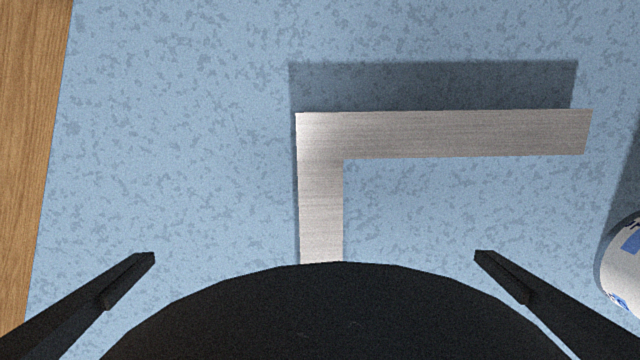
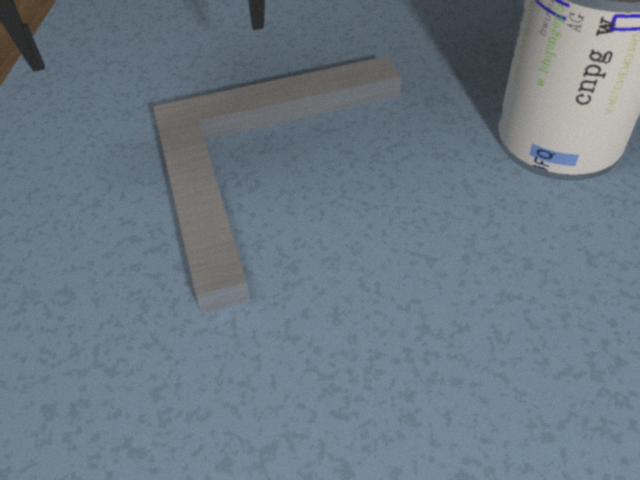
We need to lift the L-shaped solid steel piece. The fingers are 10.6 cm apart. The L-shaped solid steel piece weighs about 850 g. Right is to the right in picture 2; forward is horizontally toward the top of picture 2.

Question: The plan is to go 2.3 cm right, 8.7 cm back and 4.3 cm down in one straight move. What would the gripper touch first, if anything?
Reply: Nothing
